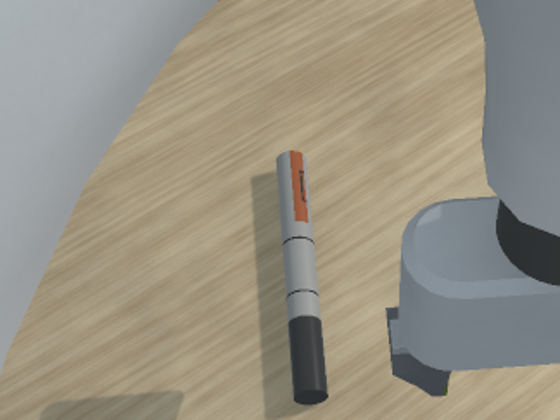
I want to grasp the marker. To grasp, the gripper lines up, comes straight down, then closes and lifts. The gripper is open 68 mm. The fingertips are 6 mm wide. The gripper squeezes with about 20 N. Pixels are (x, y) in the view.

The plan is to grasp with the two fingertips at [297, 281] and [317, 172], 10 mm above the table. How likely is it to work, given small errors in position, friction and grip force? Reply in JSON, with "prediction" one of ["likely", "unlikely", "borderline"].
{"prediction": "unlikely"}
